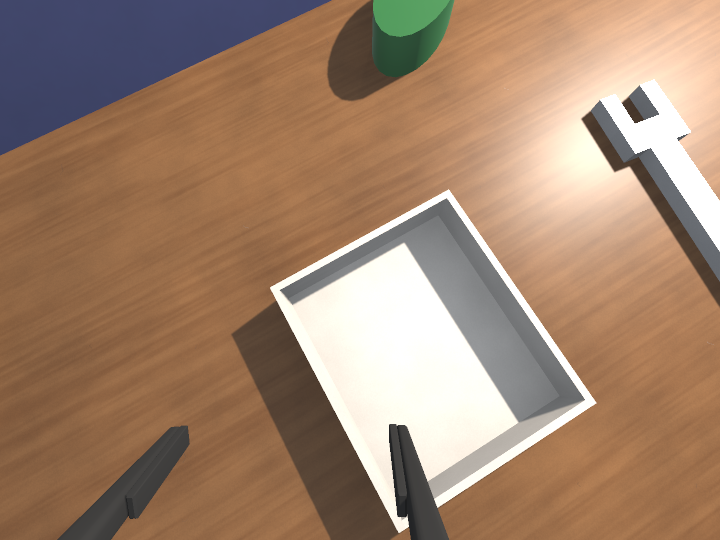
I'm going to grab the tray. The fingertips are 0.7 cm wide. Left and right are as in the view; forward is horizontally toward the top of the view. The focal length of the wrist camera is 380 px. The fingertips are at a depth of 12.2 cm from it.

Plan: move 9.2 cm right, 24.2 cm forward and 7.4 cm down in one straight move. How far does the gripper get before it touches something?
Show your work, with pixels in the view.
Path of the gripper's tip: (289, 433) to (465, 22)
Height above the table: 10.4 cm to 3.0 cm
After 25.1 cm, a finger hits the oval block at (402, 36).
Answer: About 25.1 cm

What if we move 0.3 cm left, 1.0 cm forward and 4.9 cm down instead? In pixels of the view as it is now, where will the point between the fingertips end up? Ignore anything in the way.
(303, 390)

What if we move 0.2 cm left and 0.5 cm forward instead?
(284, 417)
